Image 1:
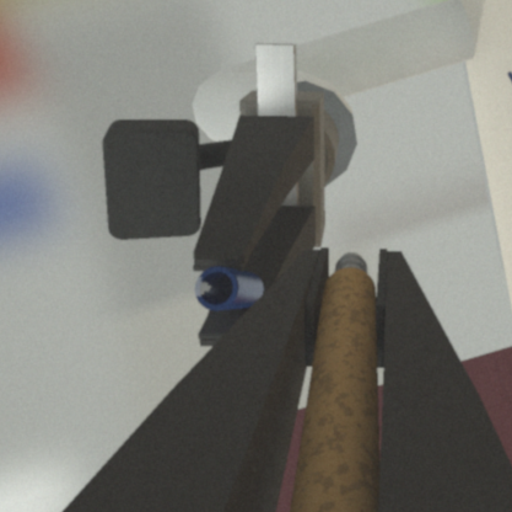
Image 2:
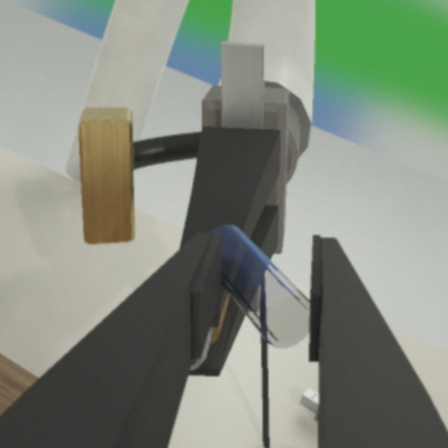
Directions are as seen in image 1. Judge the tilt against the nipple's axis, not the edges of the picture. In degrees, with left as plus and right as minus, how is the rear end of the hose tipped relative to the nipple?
-8°

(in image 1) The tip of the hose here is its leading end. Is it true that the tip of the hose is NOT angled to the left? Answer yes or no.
no

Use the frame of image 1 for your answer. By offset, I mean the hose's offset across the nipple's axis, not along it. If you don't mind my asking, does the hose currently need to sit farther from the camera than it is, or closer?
closer

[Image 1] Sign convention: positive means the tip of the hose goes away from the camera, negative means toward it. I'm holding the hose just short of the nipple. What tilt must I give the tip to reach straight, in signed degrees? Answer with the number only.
27

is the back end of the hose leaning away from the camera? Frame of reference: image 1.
yes

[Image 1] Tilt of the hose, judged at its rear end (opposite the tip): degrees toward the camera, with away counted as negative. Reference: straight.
-27°

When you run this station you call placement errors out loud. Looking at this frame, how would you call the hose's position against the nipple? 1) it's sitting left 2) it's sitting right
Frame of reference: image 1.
1
